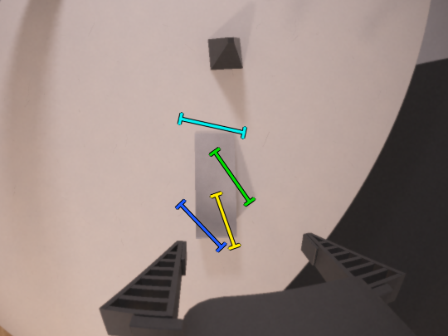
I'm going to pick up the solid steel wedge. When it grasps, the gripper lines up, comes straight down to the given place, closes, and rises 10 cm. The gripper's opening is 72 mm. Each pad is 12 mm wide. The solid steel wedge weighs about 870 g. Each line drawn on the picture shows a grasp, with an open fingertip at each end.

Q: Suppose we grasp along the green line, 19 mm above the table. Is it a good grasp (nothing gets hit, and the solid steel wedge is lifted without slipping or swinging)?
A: No
